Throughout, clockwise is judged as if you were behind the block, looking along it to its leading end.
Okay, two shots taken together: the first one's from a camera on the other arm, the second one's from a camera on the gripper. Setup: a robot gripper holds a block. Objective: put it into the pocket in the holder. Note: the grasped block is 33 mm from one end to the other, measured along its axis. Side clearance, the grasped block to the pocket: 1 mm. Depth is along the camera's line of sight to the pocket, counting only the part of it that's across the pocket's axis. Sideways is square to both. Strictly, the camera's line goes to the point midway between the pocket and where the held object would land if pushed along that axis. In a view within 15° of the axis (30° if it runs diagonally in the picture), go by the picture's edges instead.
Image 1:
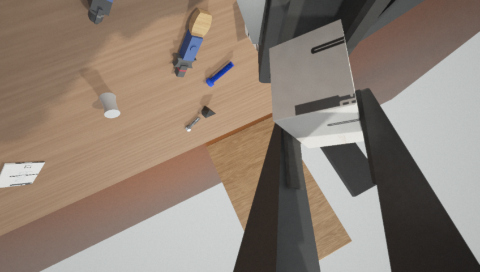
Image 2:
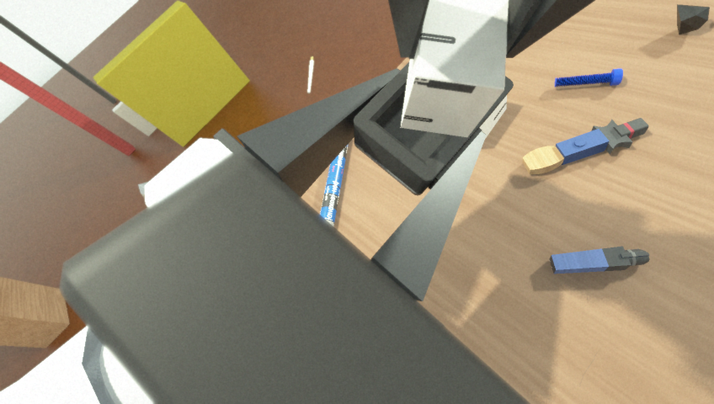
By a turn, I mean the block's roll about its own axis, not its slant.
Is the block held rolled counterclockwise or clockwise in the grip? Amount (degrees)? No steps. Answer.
Clockwise, 9°

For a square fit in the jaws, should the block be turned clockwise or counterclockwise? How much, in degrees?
Counterclockwise, 9°

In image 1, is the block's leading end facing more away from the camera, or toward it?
Away
